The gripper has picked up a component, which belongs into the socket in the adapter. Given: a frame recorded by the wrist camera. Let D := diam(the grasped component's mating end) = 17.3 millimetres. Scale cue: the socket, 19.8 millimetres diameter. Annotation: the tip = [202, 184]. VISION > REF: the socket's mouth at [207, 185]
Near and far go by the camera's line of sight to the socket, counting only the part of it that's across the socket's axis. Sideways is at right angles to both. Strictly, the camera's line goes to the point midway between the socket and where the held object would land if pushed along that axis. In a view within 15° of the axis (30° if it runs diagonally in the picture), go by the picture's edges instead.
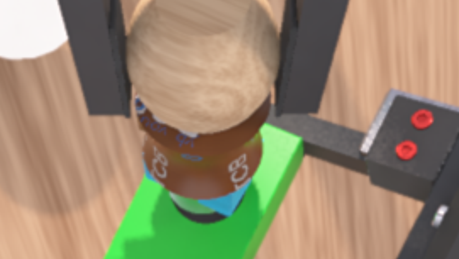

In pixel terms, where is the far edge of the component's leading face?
[186, 159]

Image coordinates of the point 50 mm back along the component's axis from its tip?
[202, 25]

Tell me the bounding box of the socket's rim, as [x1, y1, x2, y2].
[170, 148, 246, 224]

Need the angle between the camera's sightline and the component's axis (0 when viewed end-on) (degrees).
32°

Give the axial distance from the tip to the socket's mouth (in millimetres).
5 mm

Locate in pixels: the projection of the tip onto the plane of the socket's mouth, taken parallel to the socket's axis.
[206, 189]

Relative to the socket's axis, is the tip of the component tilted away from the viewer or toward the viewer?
Toward

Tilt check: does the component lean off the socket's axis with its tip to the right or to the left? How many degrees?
Left, 16°

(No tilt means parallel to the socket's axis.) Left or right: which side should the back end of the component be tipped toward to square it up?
Left

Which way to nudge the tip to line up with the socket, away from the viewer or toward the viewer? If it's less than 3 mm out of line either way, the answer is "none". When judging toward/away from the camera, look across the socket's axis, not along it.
none
